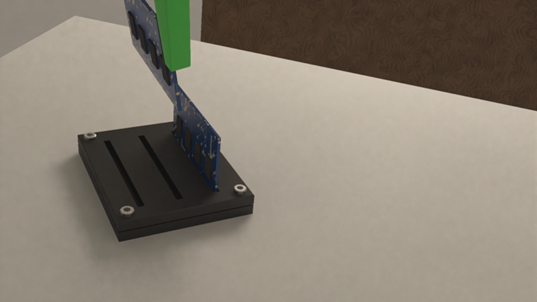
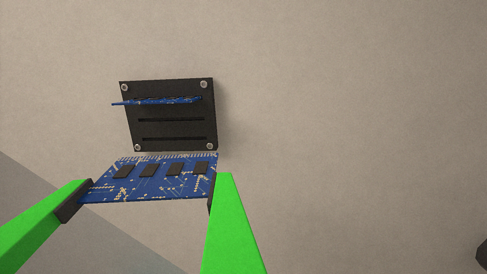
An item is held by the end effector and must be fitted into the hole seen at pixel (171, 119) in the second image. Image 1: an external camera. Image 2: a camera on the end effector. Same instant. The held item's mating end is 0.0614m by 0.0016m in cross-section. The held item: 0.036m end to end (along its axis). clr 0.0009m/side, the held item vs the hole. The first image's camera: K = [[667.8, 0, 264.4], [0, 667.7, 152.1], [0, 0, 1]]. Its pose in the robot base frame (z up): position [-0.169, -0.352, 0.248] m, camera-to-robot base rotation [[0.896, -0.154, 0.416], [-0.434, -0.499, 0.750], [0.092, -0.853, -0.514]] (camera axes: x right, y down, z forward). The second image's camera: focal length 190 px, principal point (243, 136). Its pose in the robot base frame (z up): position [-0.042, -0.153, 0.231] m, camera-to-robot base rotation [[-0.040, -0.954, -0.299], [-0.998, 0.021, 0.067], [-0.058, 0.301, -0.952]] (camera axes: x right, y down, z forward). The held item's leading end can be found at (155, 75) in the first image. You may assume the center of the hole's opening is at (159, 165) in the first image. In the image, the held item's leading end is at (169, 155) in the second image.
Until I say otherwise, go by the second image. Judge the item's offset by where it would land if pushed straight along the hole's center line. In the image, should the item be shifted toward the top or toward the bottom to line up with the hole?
Toward the top
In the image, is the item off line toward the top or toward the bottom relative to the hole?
Toward the bottom
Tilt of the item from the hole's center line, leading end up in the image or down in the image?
Up
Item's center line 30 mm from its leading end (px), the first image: (144, 12)
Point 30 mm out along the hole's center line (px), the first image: (159, 113)
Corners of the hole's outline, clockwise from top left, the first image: (137, 136), (143, 135), (183, 198), (176, 199)
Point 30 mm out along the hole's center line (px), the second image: (154, 127)
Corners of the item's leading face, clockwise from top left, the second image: (121, 157), (216, 152), (217, 154), (122, 159)
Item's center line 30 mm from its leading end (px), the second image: (149, 190)
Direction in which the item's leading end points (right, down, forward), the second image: [-0.02, -0.47, 0.88]
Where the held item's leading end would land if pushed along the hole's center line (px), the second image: (198, 129)
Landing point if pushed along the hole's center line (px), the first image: (154, 194)
